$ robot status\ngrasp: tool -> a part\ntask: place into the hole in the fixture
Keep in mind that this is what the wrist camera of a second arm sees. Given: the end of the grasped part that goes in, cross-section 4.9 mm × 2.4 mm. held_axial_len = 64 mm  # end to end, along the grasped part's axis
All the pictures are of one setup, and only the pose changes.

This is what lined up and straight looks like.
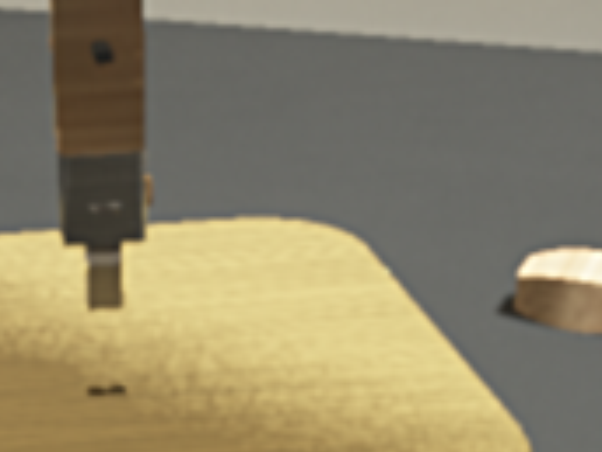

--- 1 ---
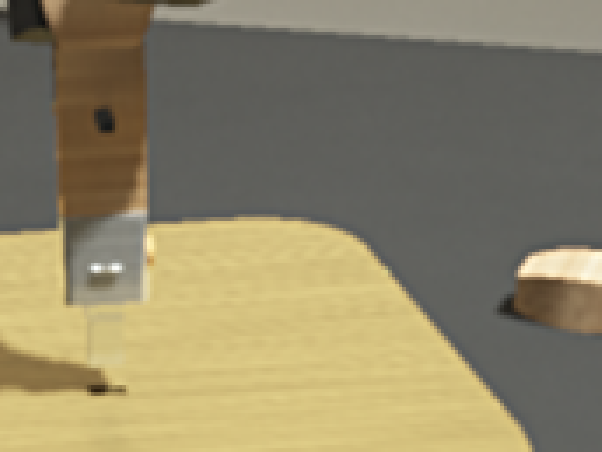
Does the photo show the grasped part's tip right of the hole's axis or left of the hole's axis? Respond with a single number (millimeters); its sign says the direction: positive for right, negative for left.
0.0
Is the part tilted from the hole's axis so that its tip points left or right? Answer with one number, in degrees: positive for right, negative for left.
-0.2
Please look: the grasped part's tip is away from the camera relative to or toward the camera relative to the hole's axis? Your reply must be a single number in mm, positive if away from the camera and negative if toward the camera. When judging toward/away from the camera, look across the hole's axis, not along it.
-0.1
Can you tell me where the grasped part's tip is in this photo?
(106, 363)
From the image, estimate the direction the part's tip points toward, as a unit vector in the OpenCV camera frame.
[0.05, 0.91, 0.41]

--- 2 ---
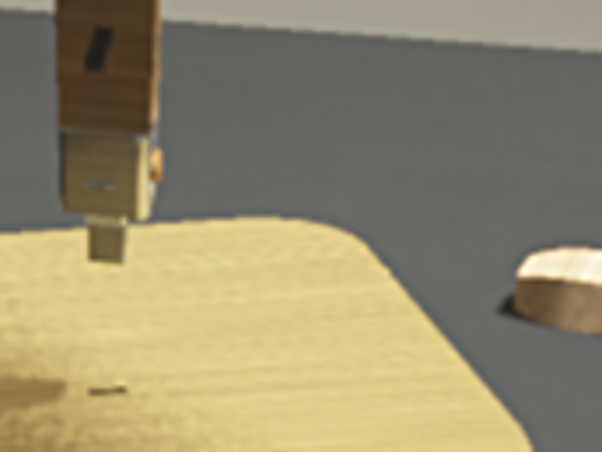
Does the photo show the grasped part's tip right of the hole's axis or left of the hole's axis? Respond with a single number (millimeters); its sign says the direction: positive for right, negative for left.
0.4
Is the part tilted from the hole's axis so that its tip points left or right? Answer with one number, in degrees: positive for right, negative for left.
-1.4
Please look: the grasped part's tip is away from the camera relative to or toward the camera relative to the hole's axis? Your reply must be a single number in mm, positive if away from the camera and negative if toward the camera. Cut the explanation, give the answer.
-2.4
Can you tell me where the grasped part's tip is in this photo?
(106, 258)
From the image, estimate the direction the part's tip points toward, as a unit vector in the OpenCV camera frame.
[0.04, 0.69, 0.72]

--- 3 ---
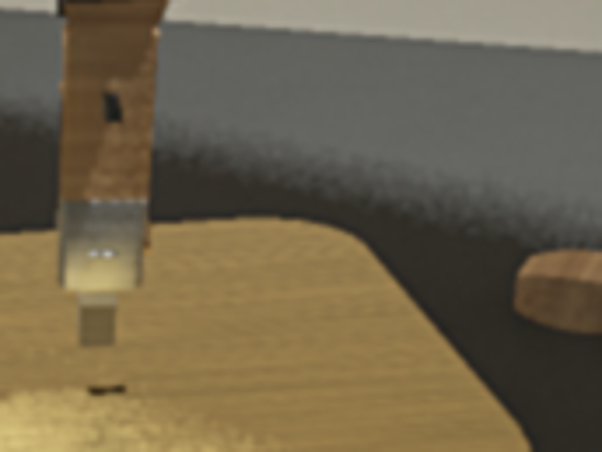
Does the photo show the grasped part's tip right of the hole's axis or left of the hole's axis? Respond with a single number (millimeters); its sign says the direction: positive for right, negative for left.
-1.4
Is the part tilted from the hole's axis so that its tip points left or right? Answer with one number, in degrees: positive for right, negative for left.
-4.0
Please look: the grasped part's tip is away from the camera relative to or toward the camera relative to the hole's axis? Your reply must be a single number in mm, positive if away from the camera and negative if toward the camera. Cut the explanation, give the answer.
0.9
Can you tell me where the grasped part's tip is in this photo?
(96, 342)
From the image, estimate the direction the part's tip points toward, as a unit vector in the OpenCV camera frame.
[-0.01, 0.87, 0.49]

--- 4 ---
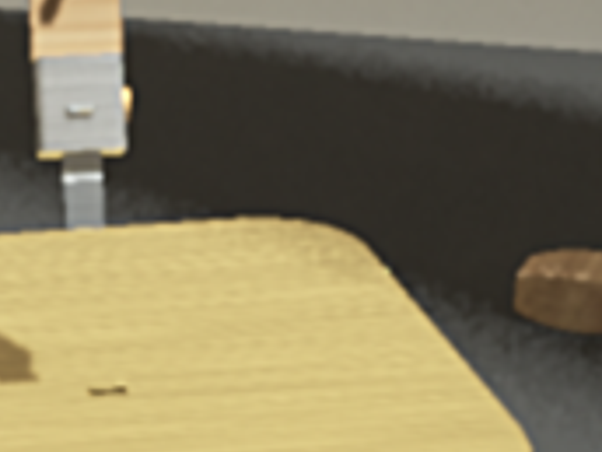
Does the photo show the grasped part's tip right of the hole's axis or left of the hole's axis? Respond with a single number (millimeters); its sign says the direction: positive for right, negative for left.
-2.3
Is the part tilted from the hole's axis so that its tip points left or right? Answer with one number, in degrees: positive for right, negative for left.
1.0
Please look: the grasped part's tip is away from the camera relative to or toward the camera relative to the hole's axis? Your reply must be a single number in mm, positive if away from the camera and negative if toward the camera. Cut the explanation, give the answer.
-2.2
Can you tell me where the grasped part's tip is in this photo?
(85, 230)
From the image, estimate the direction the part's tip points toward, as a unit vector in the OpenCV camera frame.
[0.05, 1.00, 0.05]

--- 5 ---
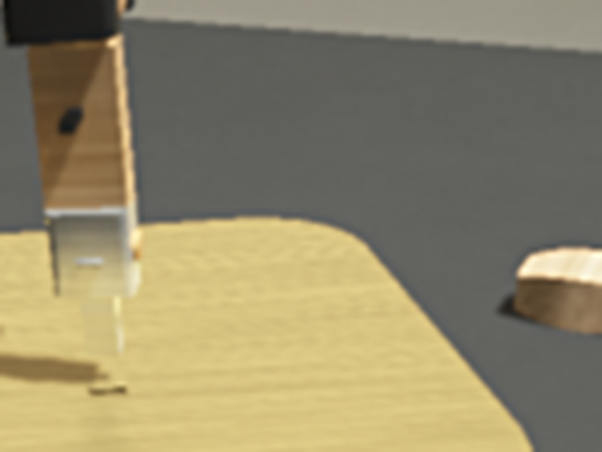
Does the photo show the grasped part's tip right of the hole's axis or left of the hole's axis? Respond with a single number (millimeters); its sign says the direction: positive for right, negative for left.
-0.2
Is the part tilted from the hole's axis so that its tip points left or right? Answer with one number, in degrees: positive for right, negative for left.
3.6
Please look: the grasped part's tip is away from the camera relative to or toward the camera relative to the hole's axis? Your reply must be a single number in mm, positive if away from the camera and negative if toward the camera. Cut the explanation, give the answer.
3.5
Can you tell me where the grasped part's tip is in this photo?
(104, 351)
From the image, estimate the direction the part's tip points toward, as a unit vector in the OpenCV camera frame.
[0.12, 0.88, 0.46]
